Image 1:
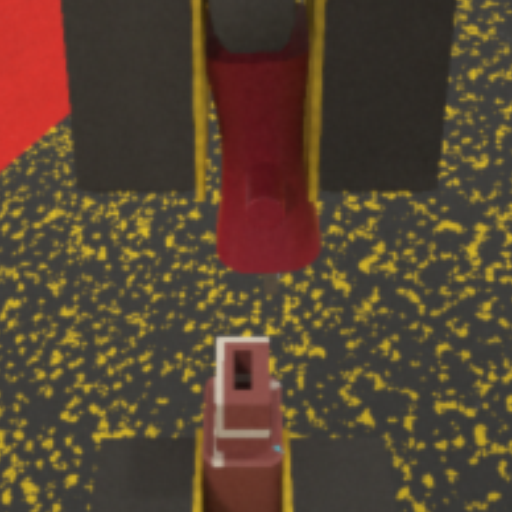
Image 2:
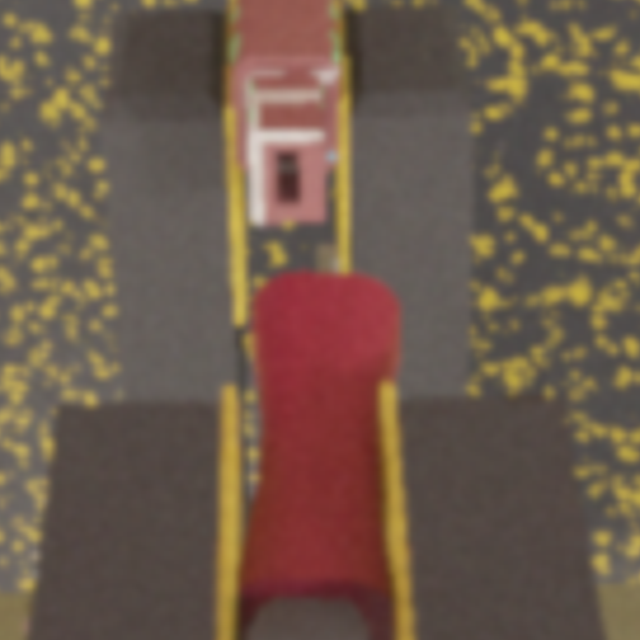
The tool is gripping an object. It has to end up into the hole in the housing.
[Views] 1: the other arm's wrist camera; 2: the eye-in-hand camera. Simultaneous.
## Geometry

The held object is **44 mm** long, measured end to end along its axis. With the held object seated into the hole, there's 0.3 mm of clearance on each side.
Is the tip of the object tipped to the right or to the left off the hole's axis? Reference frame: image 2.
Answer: Right
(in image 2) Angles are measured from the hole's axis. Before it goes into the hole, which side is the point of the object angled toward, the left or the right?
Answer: It's angled toward the right.
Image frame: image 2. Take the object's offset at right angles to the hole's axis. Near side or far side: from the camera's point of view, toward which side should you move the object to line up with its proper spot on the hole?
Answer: Far side
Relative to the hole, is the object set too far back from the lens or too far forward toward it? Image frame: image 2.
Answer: Too far forward toward the lens, 1.5 mm.
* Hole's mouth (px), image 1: (242, 369)
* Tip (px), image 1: (271, 277)
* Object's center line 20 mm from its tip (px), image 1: (261, 122)
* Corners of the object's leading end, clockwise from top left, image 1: (263, 260), (277, 260), (278, 294), (264, 295)
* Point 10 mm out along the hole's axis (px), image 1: (242, 300)
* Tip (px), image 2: (328, 269)
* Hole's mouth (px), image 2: (287, 177)
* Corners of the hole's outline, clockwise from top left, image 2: (273, 150), (299, 150), (300, 203), (275, 204)
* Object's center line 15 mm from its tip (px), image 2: (322, 432)
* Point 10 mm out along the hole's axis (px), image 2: (288, 267)
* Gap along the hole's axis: 11.8 mm
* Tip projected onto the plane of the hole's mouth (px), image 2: (324, 162)
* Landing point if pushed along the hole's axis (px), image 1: (269, 358)
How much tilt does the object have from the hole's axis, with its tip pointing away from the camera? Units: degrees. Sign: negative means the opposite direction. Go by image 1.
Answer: 1
